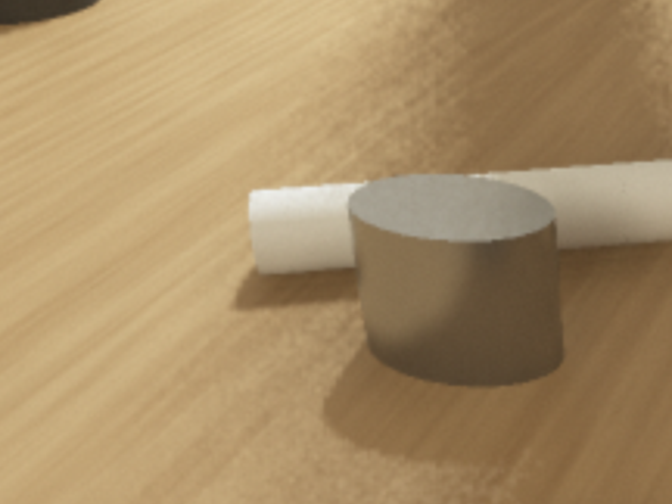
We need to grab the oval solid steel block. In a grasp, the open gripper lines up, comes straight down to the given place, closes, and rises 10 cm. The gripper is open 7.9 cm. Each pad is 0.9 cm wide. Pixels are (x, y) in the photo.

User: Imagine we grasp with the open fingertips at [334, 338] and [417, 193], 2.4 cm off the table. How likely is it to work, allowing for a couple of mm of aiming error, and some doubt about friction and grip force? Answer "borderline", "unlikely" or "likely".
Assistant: borderline
